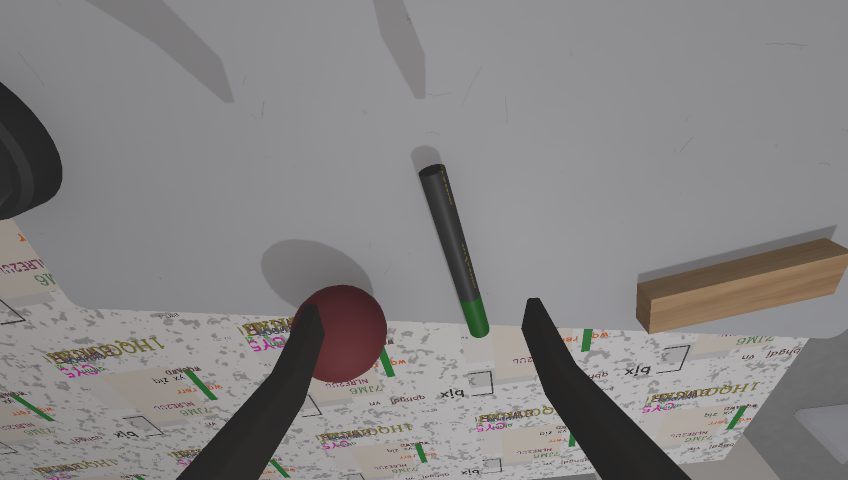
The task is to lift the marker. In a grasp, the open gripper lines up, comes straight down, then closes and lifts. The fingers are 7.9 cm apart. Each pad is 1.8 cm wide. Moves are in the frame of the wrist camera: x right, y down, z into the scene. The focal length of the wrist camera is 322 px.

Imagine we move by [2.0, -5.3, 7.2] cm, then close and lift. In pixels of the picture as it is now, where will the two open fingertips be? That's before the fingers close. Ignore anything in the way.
[391, 205] and [520, 201]

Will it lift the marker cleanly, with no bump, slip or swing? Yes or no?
Yes

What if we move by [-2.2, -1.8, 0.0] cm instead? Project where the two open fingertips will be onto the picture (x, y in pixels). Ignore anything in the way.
[263, 274] and [466, 269]

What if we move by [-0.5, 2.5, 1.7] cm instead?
[322, 368] and [501, 362]
